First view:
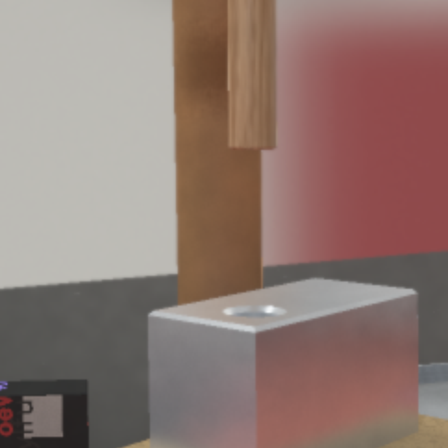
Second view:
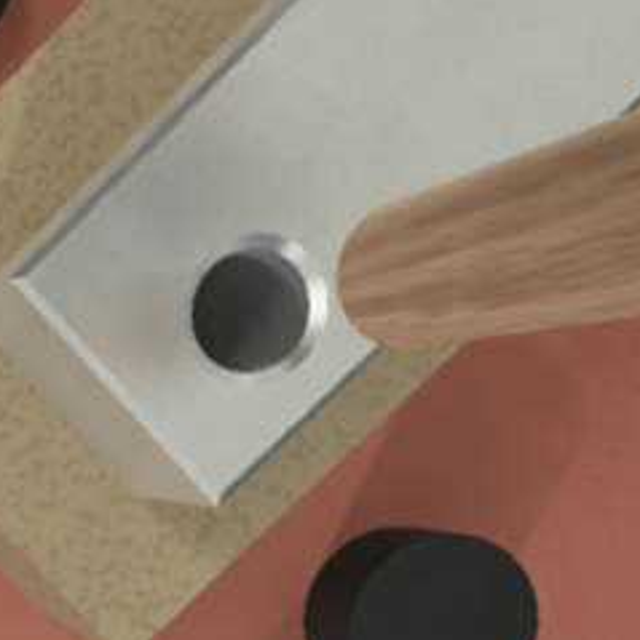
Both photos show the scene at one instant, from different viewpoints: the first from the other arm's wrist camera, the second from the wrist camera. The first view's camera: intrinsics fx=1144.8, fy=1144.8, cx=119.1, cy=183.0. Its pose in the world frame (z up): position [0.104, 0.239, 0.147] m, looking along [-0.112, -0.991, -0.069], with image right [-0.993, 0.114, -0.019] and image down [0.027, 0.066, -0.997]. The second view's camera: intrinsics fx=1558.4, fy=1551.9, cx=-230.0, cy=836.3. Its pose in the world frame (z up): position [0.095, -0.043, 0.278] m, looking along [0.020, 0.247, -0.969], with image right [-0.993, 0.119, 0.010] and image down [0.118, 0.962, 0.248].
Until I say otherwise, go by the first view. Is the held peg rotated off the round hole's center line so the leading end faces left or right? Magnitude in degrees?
0 deg
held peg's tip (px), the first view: x=252, y=149
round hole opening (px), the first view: x=254, y=311
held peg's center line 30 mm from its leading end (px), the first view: x=252, y=32
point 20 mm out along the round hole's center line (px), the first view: x=253, y=235
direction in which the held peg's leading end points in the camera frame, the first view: [0.02, 1.00, 0.07]
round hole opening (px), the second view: x=254, y=310
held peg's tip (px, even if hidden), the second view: x=404, y=274
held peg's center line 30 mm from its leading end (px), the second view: x=582, y=229
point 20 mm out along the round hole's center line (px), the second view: x=315, y=294
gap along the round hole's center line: 42 mm
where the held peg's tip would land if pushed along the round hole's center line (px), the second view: x=254, y=312
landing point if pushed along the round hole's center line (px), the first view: x=254, y=311
